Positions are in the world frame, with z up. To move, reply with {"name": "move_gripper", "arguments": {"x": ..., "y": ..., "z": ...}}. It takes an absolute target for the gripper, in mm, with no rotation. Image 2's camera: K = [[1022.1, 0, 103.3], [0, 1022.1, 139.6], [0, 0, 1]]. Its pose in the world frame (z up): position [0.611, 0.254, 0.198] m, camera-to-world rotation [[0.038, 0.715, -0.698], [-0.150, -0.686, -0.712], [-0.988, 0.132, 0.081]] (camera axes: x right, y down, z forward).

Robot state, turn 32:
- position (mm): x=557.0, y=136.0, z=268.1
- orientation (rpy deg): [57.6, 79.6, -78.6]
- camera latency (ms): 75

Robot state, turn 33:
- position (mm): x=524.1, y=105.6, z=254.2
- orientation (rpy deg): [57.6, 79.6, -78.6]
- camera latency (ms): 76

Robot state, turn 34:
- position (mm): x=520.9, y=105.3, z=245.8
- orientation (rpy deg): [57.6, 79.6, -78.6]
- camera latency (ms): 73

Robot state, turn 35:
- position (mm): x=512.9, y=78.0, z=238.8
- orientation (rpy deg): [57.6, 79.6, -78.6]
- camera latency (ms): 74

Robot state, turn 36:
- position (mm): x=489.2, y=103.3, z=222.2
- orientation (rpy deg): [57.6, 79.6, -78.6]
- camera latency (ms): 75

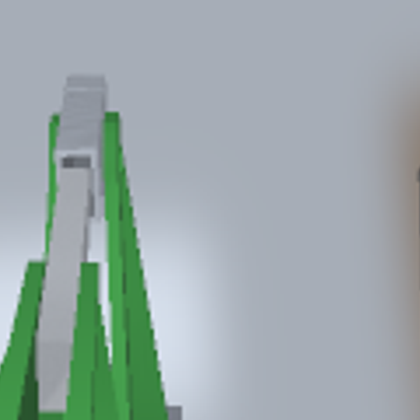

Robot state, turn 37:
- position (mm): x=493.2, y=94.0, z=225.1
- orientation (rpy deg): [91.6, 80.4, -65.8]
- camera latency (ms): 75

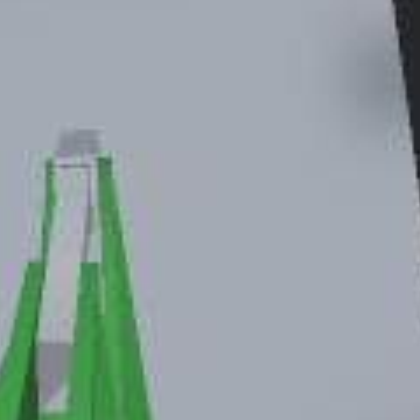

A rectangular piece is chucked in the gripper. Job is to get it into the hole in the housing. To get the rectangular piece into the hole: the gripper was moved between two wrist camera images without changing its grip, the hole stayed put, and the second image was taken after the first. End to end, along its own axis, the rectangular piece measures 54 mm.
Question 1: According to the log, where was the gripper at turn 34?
x=520.9, y=105.3, z=245.8
